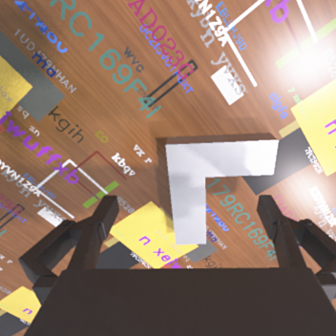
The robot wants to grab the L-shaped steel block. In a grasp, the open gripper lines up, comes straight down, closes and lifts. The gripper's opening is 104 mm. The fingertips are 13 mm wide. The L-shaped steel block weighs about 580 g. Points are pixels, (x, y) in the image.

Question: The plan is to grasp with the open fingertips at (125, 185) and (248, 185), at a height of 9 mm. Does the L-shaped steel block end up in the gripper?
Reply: Yes
